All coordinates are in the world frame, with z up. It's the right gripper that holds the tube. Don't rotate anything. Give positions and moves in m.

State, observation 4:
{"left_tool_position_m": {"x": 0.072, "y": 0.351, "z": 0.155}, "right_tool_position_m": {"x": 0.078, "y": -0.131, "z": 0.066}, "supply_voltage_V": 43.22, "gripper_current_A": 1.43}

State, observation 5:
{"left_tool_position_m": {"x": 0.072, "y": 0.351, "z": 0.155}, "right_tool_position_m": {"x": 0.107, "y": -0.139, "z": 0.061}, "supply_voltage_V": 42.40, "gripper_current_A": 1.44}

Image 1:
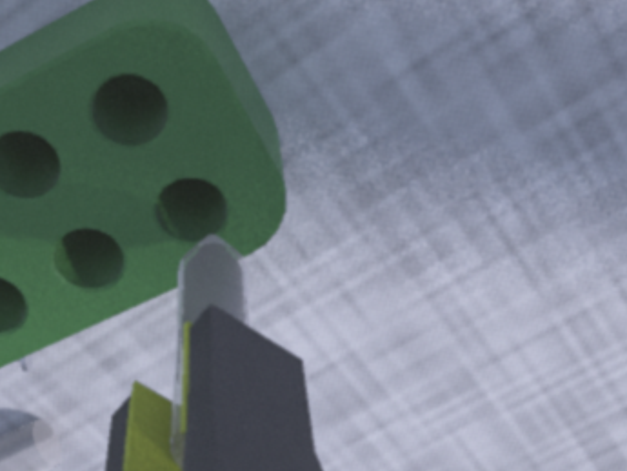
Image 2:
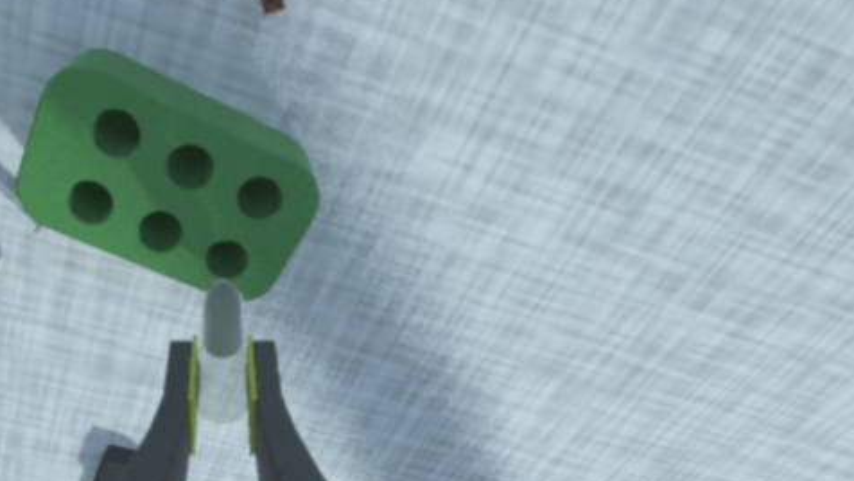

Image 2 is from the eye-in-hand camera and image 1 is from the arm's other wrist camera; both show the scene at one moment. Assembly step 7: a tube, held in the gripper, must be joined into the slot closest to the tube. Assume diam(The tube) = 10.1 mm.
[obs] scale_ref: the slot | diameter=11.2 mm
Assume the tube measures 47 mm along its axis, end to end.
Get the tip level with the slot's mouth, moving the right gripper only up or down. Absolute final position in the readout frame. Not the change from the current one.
{"x": 0.107, "y": -0.139, "z": 0.058}

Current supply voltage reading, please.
42.40 V

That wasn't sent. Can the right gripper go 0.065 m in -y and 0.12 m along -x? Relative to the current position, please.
{"x": -0.120, "y": -0.065, "z": 0.000}
